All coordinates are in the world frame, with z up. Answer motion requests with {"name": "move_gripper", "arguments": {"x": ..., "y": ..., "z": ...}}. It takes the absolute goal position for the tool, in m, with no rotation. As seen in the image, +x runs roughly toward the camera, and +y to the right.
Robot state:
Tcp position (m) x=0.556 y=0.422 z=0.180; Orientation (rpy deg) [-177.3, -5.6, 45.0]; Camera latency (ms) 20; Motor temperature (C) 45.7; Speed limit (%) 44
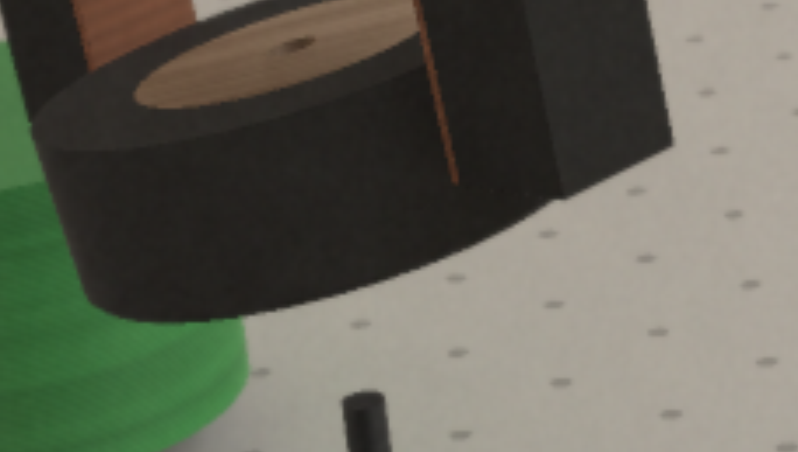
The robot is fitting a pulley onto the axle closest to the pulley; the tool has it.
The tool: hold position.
{"name": "move_gripper", "arguments": {"x": 0.556, "y": 0.422, "z": 0.180}}

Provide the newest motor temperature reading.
45.7 C

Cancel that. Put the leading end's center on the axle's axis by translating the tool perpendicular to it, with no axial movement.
{"name": "move_gripper", "arguments": {"x": 0.563, "y": 0.423, "z": 0.180}}
